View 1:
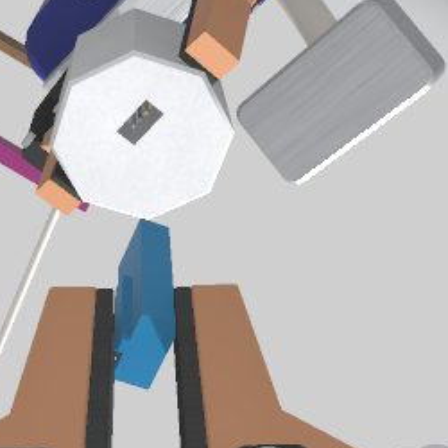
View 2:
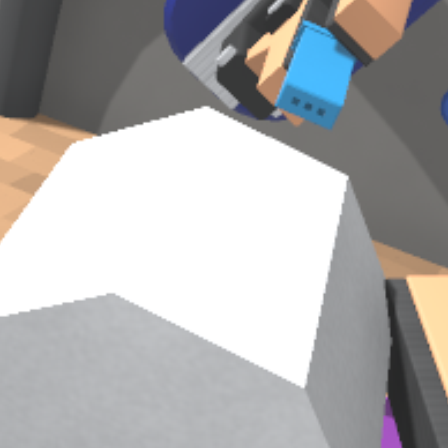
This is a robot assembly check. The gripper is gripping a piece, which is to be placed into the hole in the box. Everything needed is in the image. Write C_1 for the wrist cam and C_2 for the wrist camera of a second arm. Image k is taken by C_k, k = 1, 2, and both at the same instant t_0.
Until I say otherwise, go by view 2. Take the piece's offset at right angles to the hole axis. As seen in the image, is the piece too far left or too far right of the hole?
Too far right
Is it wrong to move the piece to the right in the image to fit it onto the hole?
Yes
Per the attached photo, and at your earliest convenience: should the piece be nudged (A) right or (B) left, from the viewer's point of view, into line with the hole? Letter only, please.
B
